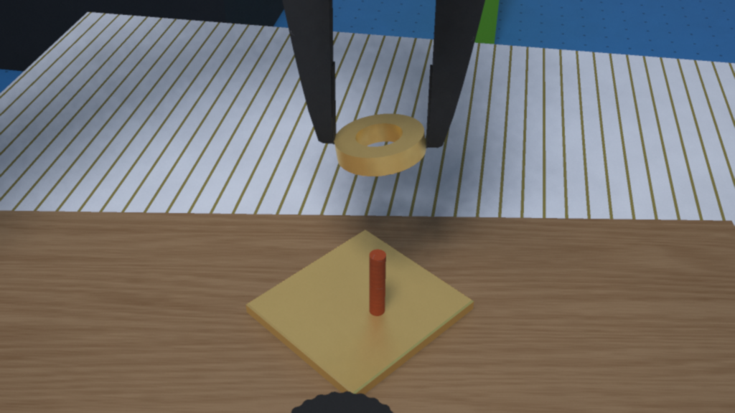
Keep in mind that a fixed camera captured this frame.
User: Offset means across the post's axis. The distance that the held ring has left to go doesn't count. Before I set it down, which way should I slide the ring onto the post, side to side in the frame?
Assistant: Left
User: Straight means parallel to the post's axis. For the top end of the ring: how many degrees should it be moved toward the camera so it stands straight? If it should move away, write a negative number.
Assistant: +5°
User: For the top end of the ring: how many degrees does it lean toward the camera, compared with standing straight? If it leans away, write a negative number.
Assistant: -5°
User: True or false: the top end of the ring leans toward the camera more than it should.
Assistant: False
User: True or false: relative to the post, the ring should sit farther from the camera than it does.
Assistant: False
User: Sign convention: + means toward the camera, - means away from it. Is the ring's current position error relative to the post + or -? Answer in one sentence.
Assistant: The error is -.
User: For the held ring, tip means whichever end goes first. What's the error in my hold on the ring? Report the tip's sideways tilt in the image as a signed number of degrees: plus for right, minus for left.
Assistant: 8°
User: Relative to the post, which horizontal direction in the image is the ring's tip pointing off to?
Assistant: Right
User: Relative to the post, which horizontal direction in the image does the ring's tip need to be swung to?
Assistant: Left
